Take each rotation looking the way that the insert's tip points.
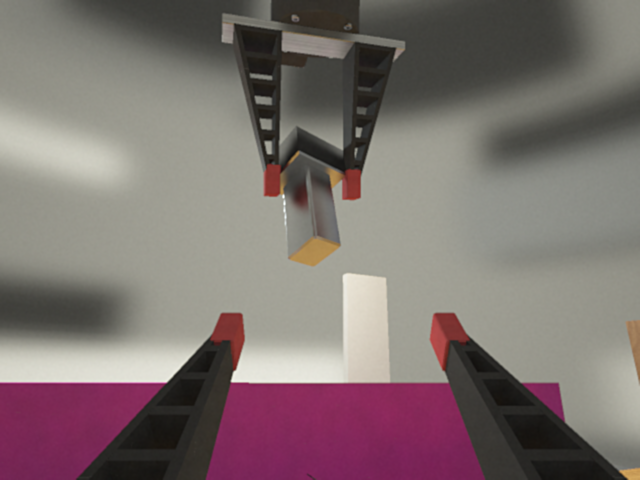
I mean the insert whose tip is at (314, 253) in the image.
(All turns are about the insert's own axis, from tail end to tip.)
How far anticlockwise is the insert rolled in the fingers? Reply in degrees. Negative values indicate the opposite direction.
25
